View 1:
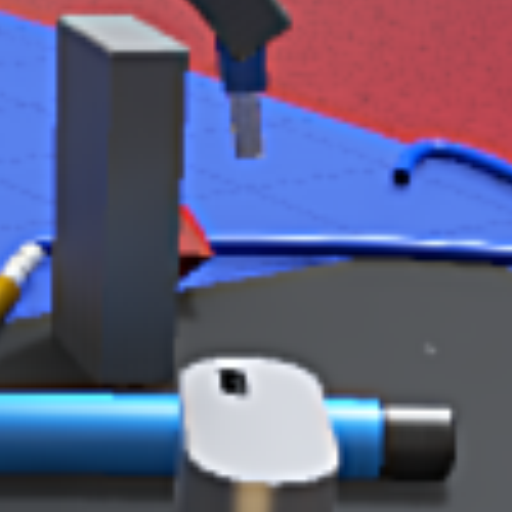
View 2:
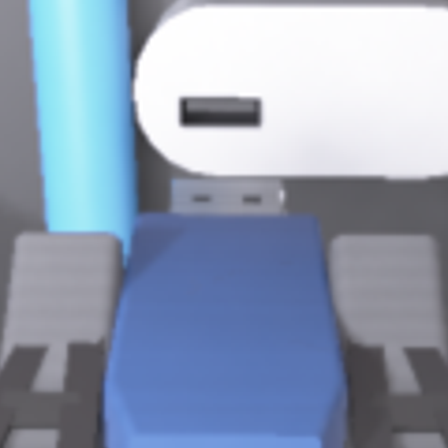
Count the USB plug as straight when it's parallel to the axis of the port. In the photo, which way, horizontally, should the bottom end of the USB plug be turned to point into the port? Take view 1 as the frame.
Left
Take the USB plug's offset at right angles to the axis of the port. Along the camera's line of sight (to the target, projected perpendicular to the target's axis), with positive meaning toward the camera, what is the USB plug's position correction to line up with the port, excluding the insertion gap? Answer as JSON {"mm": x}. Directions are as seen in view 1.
{"mm": -1.6}
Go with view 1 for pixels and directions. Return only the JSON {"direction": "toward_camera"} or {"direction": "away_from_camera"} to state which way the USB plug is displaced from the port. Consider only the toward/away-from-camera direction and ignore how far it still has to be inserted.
{"direction": "toward_camera"}
